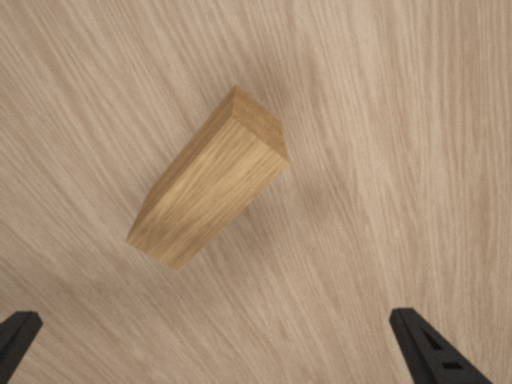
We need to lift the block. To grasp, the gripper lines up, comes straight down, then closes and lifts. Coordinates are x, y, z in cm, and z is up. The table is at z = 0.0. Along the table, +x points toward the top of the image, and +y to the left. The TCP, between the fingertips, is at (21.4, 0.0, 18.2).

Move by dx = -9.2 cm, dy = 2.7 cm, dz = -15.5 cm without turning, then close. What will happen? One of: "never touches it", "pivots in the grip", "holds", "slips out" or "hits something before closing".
slips out

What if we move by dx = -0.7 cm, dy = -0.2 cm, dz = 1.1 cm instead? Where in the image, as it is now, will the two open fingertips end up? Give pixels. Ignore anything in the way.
(37, 366) and (407, 362)
